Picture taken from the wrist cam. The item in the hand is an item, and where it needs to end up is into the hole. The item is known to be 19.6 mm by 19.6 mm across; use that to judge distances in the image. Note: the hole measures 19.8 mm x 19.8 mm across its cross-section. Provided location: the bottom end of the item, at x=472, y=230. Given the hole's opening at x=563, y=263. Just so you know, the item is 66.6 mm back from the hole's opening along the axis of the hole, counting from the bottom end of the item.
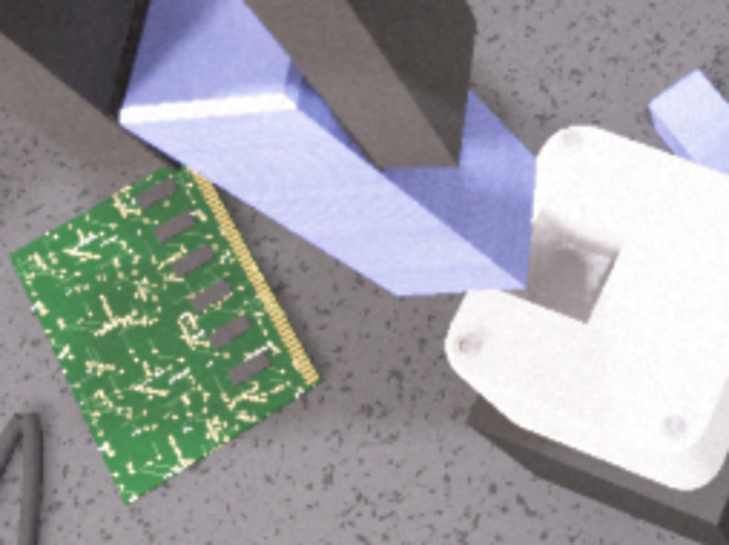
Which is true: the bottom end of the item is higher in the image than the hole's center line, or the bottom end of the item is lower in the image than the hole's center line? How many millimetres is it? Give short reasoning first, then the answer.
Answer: Tip at x=472, y=230, hole at x=563, y=263
Gap along the axis ≈ 66.6 mm
Pushed straight in, it lands at x=557, y=344
Its miss has a component of 81.4 px toward the bottom of the picture
Scale that way ≈ 4.81 px/mm
Offset = 81.4 / 4.81 = 16.9 mm
So: 16.9 mm lower
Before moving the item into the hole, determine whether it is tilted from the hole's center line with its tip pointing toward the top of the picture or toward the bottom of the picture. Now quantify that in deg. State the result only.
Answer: 1 deg down
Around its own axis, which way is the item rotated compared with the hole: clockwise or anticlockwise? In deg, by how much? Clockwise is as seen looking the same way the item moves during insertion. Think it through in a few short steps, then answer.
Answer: Across its tip, its midline runs from x=465, y=287 to x=478, y=175
Matched to the hole, that would run from x=445, y=284 to x=498, y=177
So it's rolled about 21° anticlockwise
So: 21 deg anticlockwise
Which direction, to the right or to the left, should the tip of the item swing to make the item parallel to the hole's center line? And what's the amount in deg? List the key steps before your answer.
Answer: Tip at x=472, y=230
50 mm back along its center line: x=278, y=73
If it were straight, that would be at x=356, y=74
The difference has a component of 81.2 px to the left
At about 9.1 px/mm, that's 81.2 / 9.1 = 8.9 mm
Its tail end leans asin(8.9 / 50) = 10° that way, so its tip points to the right
So: 10 deg left
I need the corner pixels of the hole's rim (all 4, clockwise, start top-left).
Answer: x=541, y=205, x=628, y=237, x=587, y=324, x=498, y=290
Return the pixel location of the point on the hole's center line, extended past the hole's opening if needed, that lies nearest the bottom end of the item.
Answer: x=484, y=126
